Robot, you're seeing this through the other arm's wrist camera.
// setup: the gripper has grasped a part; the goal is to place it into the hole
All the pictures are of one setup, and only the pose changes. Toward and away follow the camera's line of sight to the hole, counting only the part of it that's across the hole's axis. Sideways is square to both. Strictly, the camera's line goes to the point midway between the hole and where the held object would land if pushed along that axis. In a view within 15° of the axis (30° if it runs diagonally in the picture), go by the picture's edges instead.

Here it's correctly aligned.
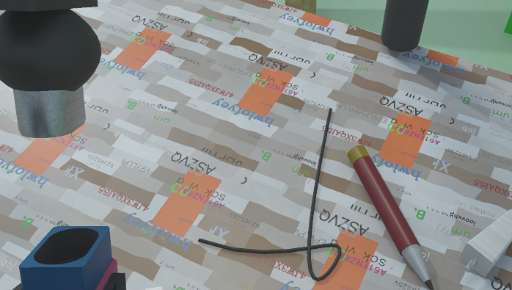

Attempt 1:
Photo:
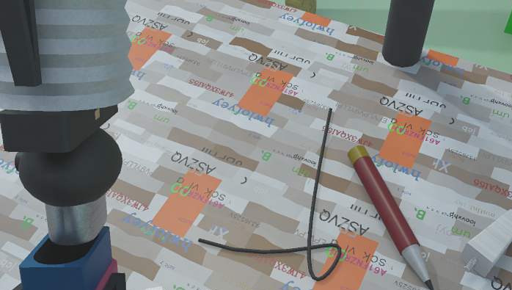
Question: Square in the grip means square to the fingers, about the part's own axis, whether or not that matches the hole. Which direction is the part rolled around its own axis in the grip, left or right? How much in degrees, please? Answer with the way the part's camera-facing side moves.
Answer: 0°
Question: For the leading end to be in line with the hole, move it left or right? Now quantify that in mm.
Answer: left, 4 mm
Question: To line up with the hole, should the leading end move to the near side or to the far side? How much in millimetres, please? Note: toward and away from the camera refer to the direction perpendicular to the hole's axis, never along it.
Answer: near side, 6 mm
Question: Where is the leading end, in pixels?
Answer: (79, 229)

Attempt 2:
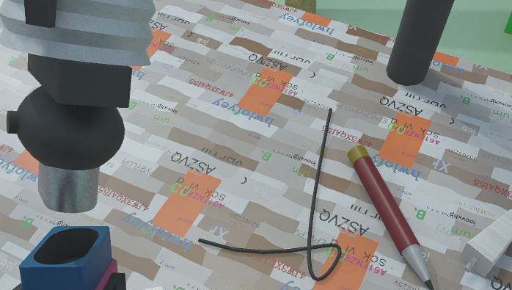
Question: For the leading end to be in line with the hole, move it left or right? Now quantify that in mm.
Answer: left, 1 mm
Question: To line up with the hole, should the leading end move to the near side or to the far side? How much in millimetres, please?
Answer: far side, 4 mm
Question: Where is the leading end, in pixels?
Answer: (66, 198)

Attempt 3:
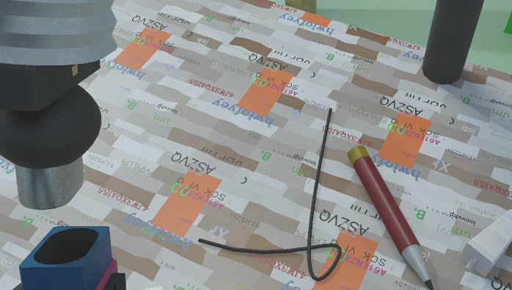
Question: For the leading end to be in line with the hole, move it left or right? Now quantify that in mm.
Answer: right, 2 mm
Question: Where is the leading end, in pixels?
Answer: (53, 192)

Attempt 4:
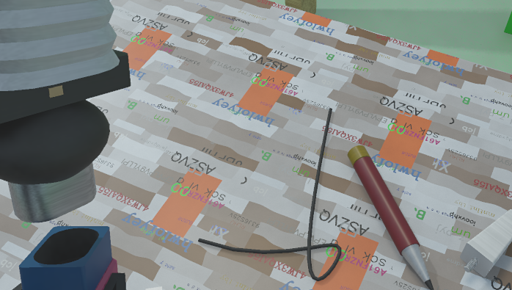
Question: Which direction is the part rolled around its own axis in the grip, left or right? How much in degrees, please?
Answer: left, 6°
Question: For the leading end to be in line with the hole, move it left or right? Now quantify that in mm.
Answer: right, 2 mm
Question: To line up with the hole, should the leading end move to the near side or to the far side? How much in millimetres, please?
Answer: near side, 3 mm
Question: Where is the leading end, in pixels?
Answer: (57, 204)
